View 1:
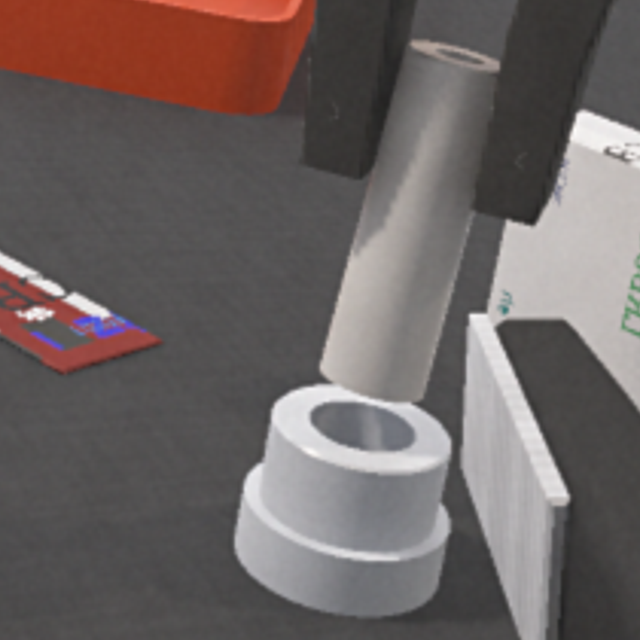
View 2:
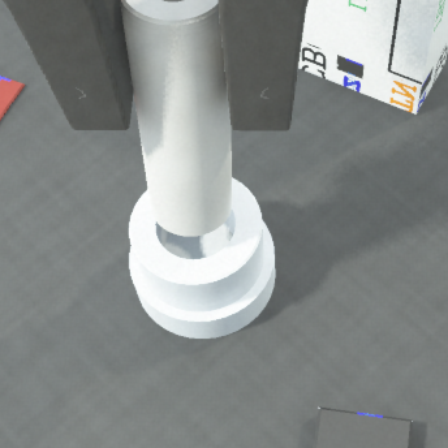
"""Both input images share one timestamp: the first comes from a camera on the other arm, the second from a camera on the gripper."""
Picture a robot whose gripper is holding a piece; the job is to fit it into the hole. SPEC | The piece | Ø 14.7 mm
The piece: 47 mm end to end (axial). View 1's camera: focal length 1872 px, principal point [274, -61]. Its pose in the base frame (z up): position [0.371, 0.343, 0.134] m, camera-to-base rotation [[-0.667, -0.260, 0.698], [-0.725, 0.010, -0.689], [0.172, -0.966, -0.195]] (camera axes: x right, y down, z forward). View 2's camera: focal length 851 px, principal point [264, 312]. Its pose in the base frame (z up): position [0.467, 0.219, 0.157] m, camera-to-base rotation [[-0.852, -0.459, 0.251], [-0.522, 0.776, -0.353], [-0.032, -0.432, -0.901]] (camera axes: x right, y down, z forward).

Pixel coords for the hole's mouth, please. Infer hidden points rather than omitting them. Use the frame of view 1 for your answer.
[362, 425]
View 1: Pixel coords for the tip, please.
[371, 380]
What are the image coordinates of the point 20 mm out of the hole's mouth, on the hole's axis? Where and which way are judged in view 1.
[389, 291]
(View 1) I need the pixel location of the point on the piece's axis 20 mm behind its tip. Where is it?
[408, 243]
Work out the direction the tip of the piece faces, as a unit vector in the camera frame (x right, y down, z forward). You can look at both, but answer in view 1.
[-0.25, 0.96, 0.12]
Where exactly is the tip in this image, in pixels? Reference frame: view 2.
[191, 203]
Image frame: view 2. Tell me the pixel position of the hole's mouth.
[195, 224]
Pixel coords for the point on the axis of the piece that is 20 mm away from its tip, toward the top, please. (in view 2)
[185, 125]
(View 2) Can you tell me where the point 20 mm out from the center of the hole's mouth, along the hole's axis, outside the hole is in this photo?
[182, 161]
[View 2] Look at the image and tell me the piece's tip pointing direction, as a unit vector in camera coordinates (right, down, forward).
[-0.02, 0.51, 0.86]
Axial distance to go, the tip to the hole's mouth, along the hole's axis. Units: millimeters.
6.8 mm
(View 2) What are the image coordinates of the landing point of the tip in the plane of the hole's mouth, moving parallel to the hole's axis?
[195, 223]
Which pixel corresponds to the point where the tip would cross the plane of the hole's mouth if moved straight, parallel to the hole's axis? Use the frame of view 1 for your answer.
[363, 425]
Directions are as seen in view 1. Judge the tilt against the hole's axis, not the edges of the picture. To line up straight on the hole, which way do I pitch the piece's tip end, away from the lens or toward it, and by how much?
Away from the lens, 5°
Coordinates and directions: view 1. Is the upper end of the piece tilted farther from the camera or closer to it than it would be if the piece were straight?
farther
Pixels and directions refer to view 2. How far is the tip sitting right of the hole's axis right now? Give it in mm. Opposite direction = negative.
0.1
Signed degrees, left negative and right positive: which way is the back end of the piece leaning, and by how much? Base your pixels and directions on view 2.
+4°
